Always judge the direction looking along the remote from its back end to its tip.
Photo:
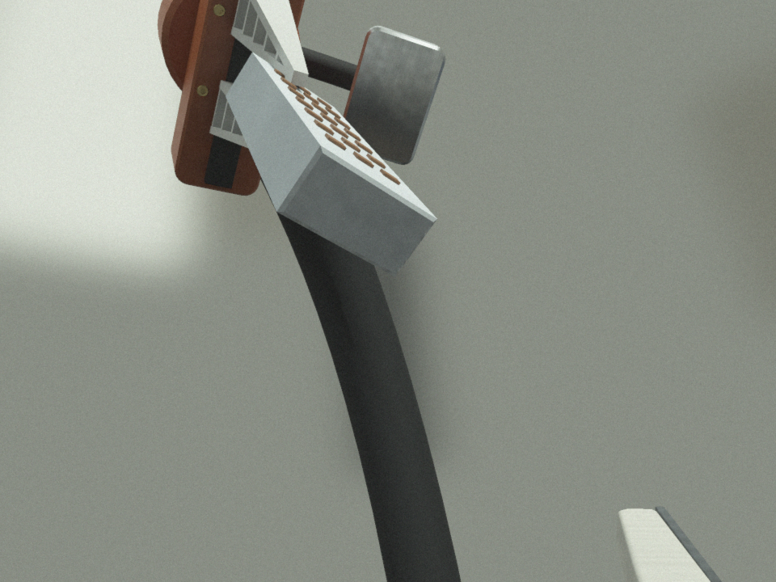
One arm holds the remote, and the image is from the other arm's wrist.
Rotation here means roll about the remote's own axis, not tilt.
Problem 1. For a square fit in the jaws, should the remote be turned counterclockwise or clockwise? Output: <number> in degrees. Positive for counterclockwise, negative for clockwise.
-18
